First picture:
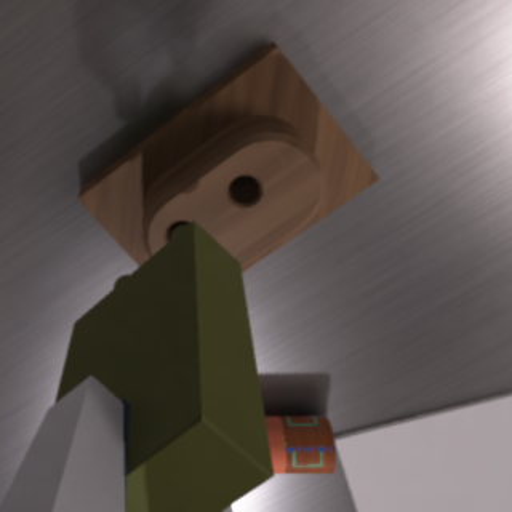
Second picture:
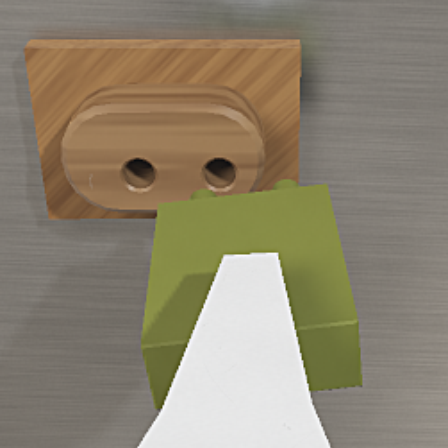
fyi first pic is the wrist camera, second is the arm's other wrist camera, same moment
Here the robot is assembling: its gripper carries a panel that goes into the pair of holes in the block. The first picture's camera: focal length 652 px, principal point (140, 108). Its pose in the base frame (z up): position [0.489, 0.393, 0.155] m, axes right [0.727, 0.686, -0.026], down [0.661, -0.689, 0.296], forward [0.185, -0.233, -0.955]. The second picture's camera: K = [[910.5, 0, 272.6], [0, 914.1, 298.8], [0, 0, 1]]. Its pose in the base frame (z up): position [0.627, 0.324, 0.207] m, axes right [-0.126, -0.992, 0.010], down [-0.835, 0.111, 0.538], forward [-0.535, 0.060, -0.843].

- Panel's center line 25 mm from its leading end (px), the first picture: (152, 335)
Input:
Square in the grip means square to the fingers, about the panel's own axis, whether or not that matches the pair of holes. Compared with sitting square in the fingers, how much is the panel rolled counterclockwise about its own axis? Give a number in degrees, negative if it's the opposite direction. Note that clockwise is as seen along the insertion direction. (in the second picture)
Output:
2.5
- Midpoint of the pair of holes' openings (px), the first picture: (212, 213)
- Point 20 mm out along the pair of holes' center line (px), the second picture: (171, 216)
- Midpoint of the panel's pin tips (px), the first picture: (157, 261)
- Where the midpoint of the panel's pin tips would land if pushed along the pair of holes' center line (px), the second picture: (245, 181)
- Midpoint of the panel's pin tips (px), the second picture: (245, 196)
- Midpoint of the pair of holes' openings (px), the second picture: (179, 175)
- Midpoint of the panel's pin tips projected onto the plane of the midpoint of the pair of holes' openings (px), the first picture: (157, 244)
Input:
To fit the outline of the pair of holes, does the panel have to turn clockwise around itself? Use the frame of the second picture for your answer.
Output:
Yes
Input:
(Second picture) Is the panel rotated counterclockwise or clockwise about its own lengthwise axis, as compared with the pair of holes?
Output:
Counterclockwise
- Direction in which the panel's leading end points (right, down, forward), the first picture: [0.06, -0.32, 0.95]
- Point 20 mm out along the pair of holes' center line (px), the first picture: (220, 259)
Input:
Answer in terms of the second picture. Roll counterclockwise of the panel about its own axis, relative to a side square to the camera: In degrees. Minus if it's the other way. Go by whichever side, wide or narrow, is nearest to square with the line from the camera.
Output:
4.3
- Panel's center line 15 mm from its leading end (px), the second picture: (246, 229)
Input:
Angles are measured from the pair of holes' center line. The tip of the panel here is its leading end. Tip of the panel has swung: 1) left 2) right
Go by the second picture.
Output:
1
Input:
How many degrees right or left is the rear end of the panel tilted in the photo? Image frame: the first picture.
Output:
1.9° left.
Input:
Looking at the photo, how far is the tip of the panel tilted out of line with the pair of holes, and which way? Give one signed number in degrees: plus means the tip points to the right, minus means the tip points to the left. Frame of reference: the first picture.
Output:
1.9°
